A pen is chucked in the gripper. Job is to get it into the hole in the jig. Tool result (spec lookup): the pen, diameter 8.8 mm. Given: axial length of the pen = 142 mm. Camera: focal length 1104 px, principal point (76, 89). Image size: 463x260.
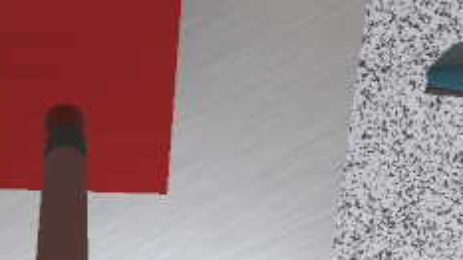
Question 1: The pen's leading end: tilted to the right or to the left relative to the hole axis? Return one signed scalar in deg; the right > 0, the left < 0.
0

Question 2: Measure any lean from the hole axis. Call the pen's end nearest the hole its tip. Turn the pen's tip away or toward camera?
toward

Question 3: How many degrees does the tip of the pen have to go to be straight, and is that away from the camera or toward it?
4°, toward the camera

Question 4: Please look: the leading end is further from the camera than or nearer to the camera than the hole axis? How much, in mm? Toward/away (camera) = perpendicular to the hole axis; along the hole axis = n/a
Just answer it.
0.6 mm nearer

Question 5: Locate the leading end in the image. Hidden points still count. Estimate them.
(65, 141)

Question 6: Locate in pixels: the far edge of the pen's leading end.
(65, 156)

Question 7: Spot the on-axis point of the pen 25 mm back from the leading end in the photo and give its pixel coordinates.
(64, 188)

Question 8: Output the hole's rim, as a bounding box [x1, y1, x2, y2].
[43, 103, 85, 142]

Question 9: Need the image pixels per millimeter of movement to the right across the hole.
4.5

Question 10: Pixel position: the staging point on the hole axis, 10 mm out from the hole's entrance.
(63, 141)

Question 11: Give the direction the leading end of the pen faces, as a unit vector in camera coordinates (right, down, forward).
[0.00, -0.31, 0.95]

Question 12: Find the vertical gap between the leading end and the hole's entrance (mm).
11.1

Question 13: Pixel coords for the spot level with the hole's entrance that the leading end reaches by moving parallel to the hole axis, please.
(65, 120)

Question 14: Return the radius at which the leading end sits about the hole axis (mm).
0.7
